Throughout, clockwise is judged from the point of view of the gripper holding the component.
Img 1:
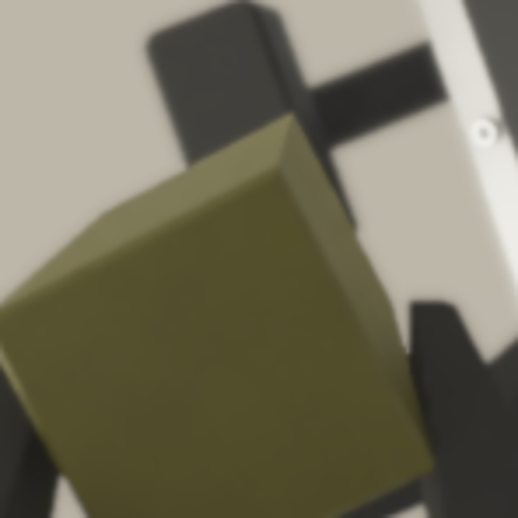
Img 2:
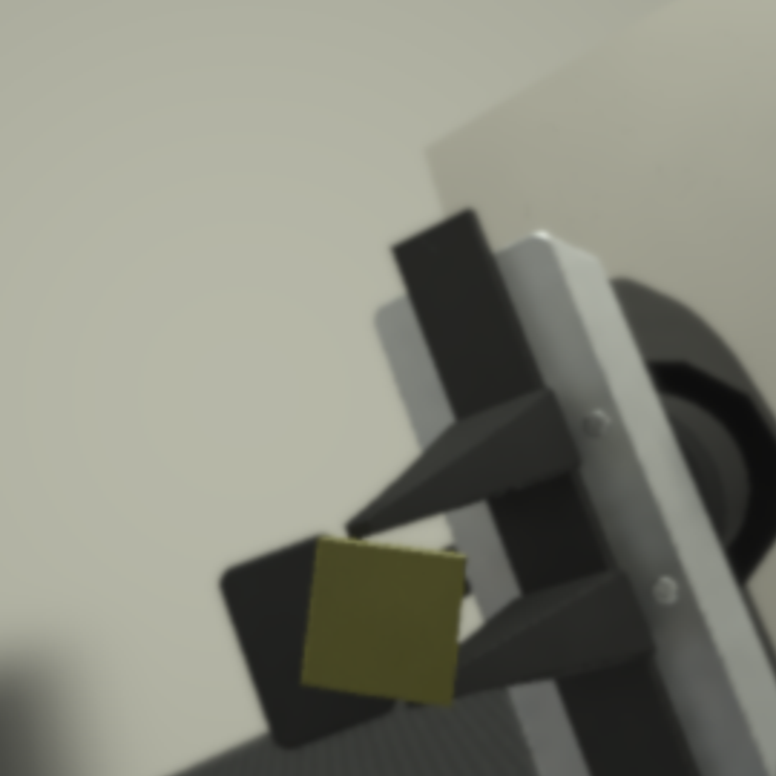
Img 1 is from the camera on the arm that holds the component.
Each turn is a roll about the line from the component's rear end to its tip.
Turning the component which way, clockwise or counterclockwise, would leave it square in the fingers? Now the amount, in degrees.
26 degrees clockwise
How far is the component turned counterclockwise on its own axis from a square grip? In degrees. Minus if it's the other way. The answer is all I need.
26
